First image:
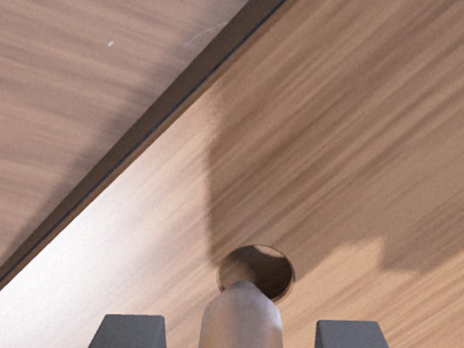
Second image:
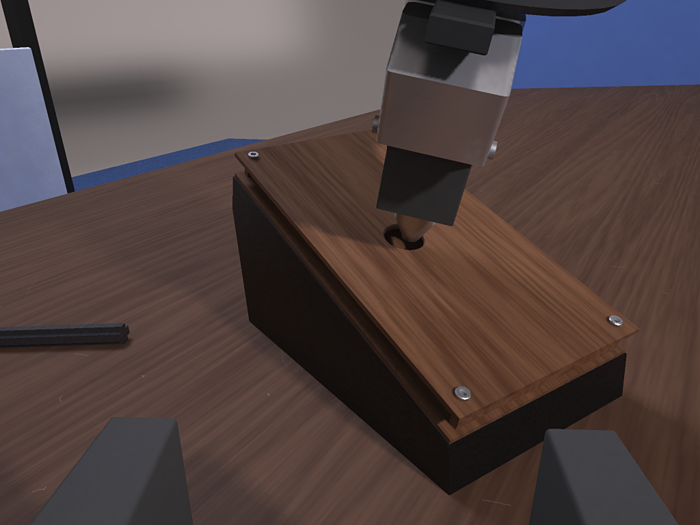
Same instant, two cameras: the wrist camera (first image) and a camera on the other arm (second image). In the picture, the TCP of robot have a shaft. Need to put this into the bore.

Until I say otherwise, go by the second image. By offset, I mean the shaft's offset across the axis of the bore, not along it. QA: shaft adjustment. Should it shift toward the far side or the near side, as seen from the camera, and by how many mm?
Far side, 2.5 mm
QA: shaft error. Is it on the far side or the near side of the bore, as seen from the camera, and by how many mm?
Near side, 2.5 mm
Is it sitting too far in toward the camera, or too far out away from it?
Too far in toward the camera
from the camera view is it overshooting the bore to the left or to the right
to the right
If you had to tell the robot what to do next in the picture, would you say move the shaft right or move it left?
I'd say move it left.
